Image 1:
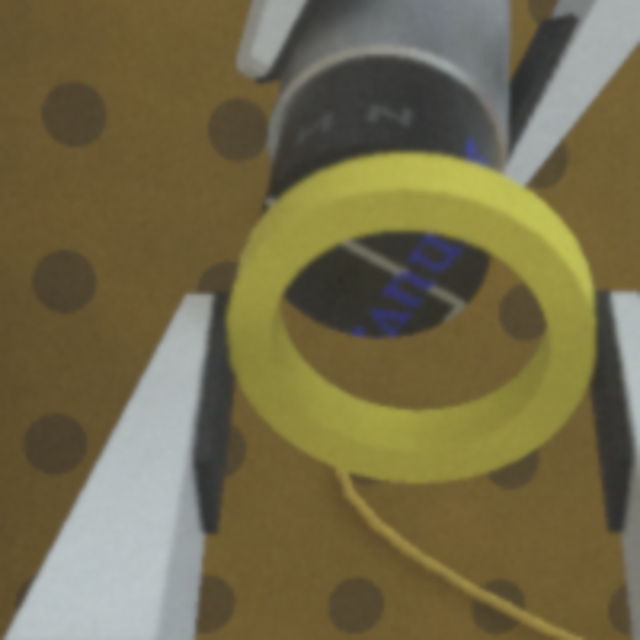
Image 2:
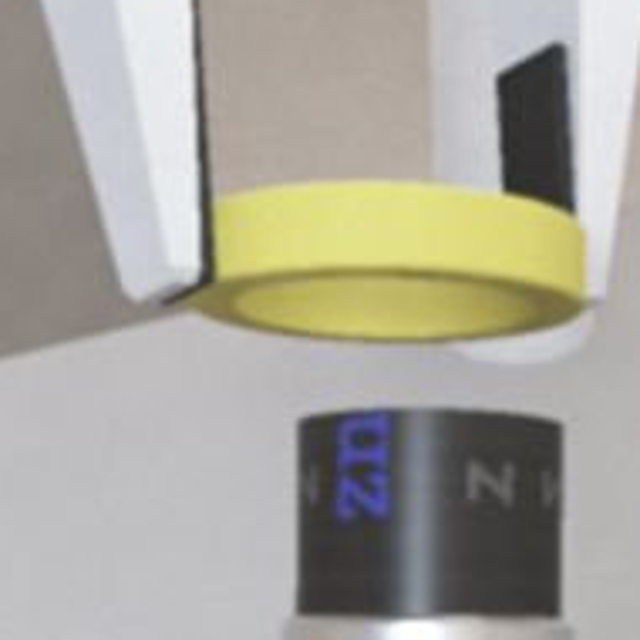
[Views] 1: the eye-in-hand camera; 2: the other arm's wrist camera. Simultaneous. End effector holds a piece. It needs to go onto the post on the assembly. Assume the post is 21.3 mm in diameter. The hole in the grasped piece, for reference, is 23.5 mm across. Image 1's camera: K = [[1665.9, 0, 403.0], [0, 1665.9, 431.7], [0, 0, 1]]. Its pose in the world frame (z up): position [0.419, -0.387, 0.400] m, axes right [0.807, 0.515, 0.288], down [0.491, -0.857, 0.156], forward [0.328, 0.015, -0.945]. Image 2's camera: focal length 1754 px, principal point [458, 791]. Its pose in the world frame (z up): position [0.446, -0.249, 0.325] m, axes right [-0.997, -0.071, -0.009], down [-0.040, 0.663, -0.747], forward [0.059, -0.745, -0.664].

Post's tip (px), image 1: [374, 245]
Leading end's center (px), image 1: [413, 306]
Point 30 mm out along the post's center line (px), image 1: [346, 465]
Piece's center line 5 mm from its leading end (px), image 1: [410, 341]
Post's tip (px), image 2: [430, 425]
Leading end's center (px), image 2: [385, 309]
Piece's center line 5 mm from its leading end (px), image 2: [386, 244]
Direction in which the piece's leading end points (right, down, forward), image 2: [-0.01, 1.00, 0.08]
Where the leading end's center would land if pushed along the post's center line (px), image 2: [384, 422]
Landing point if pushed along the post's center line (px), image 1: [419, 250]
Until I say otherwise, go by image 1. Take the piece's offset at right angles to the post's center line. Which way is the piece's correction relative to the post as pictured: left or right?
Left
